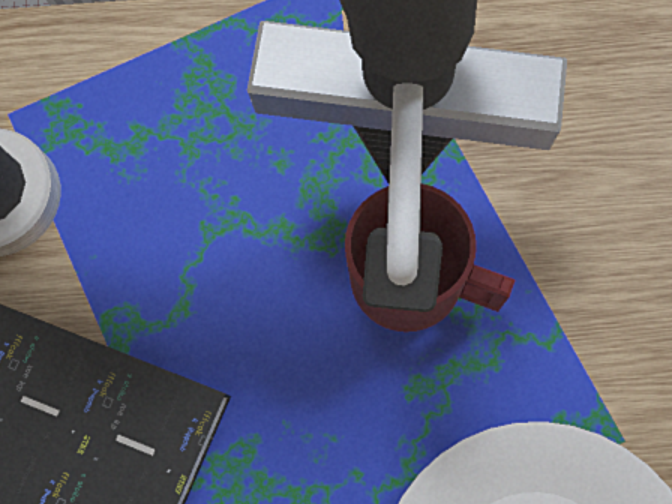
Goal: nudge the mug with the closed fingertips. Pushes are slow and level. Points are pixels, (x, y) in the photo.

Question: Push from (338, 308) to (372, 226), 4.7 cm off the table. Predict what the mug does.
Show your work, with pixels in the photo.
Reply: In the photo, it goes mostly up.
The center of mass is at (416, 267). Projected to the push's height, it's at (417, 261).
The push's line passes left of the center of mass.
Pushing up, left of the center of mass, turns it clockwise.
Answer: It slides, and turns clockwise by about 40° (seen from above).
